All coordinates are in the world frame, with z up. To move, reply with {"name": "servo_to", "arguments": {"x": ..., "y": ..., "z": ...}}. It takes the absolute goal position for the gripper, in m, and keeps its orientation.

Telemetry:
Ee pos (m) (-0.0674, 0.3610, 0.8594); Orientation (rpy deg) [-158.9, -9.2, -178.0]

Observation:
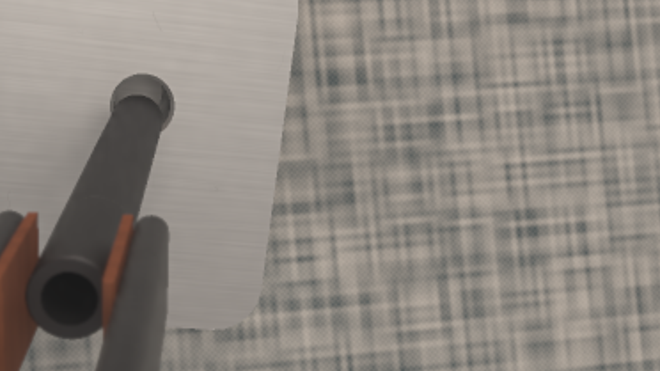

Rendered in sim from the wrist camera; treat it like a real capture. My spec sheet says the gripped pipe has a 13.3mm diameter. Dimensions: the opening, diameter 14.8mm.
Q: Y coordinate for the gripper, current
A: 0.3610 m
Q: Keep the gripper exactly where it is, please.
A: {"name": "servo_to", "arguments": {"x": -0.0674, "y": 0.3610, "z": 0.8594}}
